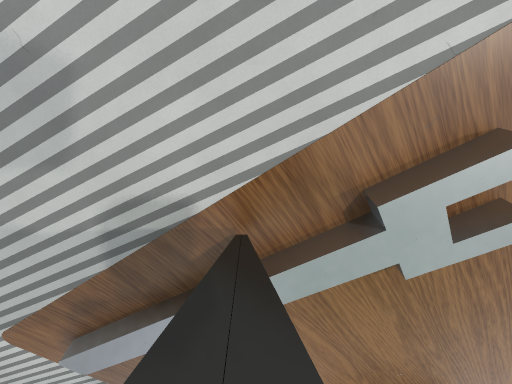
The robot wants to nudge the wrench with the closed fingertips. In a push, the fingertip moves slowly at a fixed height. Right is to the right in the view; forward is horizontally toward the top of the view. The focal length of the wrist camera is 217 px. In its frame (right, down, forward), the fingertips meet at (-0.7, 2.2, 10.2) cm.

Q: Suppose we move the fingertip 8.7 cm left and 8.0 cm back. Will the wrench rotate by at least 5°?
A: No.

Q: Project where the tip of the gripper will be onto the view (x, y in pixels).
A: (112, 332)
